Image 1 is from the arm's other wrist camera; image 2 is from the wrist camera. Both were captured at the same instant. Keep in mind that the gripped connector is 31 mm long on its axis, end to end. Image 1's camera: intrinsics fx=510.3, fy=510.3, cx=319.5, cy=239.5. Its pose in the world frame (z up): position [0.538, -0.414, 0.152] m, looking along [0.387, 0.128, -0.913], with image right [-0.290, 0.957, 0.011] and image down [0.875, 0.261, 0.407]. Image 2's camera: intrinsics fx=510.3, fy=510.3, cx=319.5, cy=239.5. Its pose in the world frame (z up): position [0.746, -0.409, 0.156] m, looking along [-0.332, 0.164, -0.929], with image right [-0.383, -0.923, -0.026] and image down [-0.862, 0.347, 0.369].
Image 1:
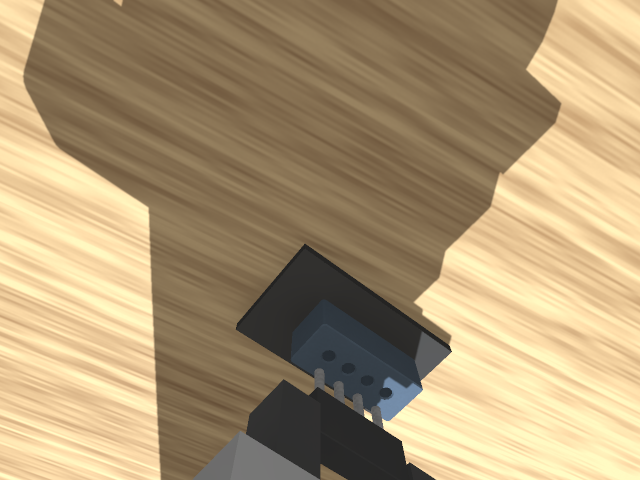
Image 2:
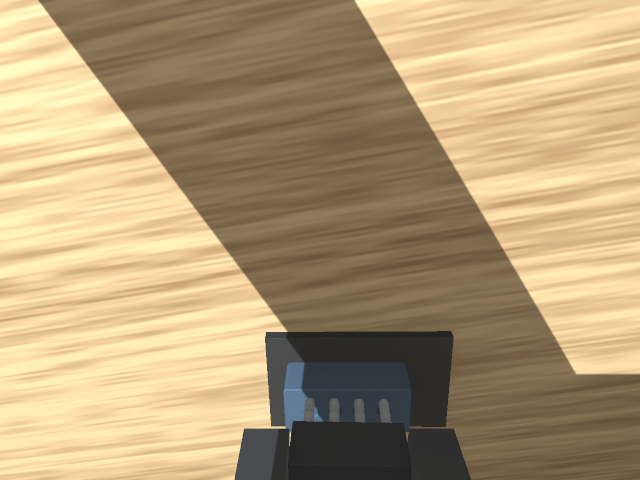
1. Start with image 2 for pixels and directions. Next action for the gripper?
Move the gripped connector 0.0056 m farther from the camera. Then guide it straight in.
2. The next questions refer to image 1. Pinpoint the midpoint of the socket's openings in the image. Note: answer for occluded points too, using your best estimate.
[357, 375]
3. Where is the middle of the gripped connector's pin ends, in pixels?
[348, 391]
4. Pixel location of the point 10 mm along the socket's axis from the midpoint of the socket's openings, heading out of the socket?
[360, 396]
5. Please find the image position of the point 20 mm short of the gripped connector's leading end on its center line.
[352, 438]
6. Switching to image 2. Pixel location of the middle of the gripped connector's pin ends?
[346, 402]
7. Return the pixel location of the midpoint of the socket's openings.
[347, 411]
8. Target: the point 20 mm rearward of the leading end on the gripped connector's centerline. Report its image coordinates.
[348, 448]
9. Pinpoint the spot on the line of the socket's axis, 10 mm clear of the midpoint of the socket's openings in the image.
[348, 433]
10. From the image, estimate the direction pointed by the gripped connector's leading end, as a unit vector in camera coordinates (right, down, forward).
[0.03, -0.37, 0.93]
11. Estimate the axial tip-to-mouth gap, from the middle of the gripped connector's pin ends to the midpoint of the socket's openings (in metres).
0.0021
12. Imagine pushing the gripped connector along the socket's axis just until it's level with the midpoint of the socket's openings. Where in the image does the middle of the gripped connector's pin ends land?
[346, 398]
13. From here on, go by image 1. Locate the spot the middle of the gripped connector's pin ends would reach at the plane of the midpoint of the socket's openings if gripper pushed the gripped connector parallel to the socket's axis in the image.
[347, 386]
